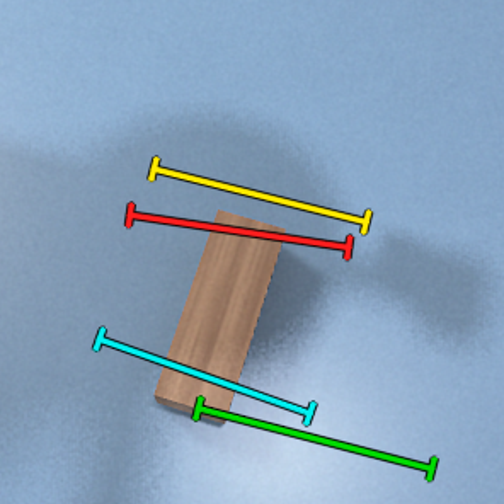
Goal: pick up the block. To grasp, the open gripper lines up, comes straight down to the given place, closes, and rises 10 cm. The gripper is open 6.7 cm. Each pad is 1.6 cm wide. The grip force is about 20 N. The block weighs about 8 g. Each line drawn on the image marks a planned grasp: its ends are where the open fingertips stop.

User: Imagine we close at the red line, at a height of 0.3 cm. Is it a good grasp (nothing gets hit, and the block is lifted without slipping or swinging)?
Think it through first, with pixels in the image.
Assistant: Open fingertips: [130, 215] and [348, 247]
Way in: clear.
The fingers overlap it by 0.8 cm from their tips.
Width at the pads: 2.1 cm
Once gripped, the pads press on it head-on.
Weight: about 8 g
Center of mass: [221, 315], 2.6 cm horizontally from the middle of where it's gripped
The pads can hold that.
Answer: Yes.
